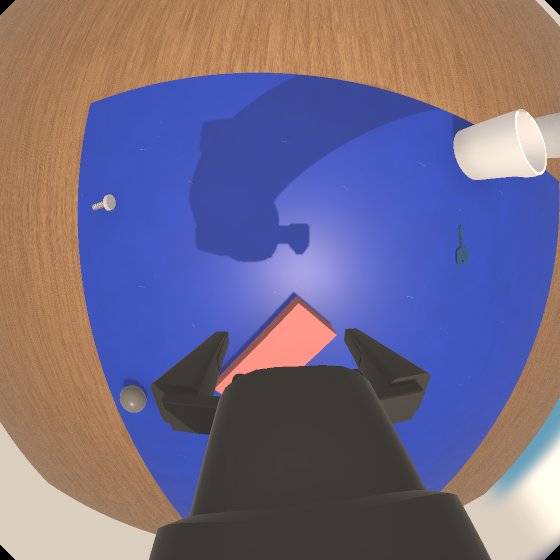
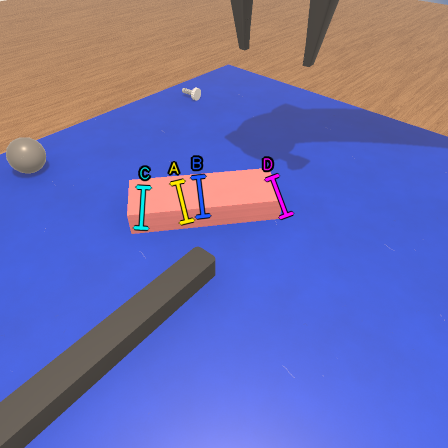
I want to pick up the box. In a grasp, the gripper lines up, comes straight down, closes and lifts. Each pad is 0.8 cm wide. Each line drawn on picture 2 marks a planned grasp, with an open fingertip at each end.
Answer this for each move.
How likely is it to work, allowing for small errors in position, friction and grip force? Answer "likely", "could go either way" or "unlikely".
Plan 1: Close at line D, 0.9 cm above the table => unlikely
